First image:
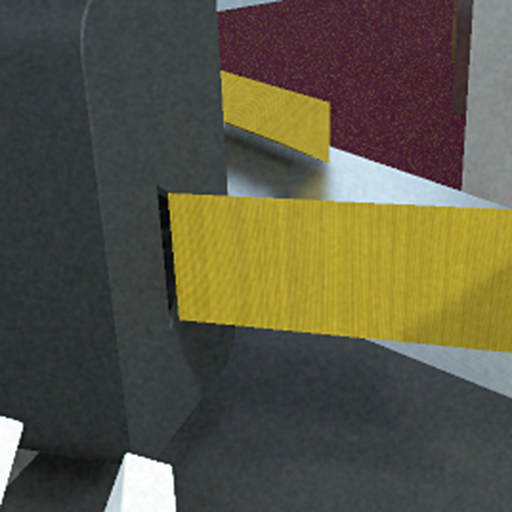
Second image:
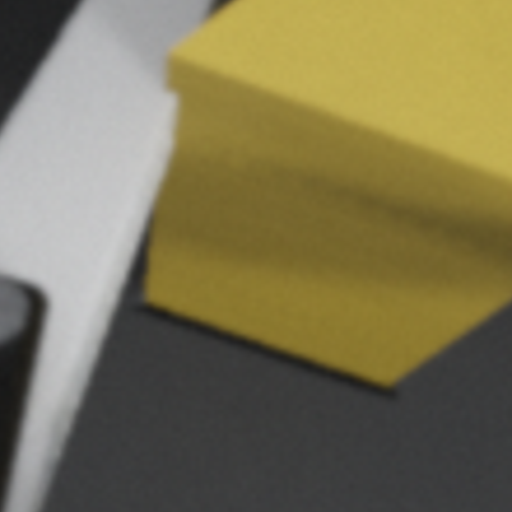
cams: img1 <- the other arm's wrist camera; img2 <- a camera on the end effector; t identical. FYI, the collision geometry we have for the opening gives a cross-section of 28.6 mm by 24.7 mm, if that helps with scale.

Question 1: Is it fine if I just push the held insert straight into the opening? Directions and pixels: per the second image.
Yes. It's lined up and straight, so guide it straight in.
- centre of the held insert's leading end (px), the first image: (188, 244)
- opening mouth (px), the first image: (180, 244)
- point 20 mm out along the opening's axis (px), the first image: (268, 250)
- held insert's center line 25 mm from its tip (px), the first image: (300, 252)
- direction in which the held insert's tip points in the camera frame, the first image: [-0.92, -0.12, 0.38]
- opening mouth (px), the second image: (292, 275)
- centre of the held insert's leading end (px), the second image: (294, 273)
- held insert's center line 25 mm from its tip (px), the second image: (315, 236)
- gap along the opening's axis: 2 mm
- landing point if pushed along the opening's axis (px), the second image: (292, 275)
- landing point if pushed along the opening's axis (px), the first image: (180, 244)
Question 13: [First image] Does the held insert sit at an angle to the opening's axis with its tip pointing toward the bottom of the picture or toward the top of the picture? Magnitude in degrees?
0°
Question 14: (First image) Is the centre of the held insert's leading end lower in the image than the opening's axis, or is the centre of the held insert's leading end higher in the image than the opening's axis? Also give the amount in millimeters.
0 mm
